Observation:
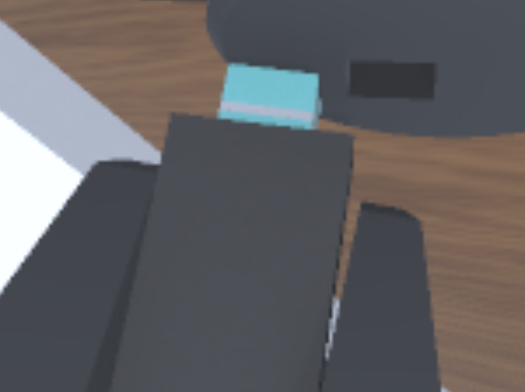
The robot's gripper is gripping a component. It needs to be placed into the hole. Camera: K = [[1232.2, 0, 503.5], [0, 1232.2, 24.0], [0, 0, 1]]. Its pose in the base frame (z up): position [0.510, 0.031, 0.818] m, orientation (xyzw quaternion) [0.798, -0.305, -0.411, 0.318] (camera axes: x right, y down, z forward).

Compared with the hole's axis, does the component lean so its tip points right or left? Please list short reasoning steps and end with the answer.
Tip at (276, 86)
20 mm back along its center line: (241, 279)
If it were straight, that would be at (255, 281)
The difference has a component of 14.1 px left
At about 10.82 px/mm, that's 14.1 / 10.82 = 1.3 mm
Its tail end leans asin(1.3 / 20) = 4° that way, so its tip points right
=> right

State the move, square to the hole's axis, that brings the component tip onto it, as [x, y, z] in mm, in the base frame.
[4.6, -9.2, -5.2]

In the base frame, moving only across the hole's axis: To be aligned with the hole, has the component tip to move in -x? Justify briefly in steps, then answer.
Move right ≈ 11.5 mm, along [0.34, -0.82, -0.45]
Move away from the camera ≈ -0.7 mm, along [-0.92, -0.38, 0.00]
x: 11.5 × 0.34 + -0.7 × -0.92 = 4.6 mm
=> no

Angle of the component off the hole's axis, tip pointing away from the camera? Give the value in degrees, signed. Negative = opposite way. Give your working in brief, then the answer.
If it were straight, the component would be seen about 67° from end-on
It's seen about 67° from end-on
Its tail end leans 67 - 67 = 0°
=> 0

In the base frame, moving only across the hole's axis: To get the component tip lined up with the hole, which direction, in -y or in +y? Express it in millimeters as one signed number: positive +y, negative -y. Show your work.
Move right ≈ 11.5 mm, along [0.34, -0.82, -0.45]
Move away from the camera ≈ -0.7 mm, along [-0.92, -0.38, 0.00]
y: 11.5 × -0.82 + -0.7 × -0.38 = -9.2 mm
=> -9.2

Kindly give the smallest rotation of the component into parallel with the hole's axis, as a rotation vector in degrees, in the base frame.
[3, 1, 0]
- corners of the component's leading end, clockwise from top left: (231, 63), (317, 74), (317, 107), (236, 97)
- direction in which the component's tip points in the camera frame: [0.08, -0.89, 0.46]
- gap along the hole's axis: 1.3 mm
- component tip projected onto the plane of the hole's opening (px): (277, 75)
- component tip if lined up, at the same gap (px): (389, 91)
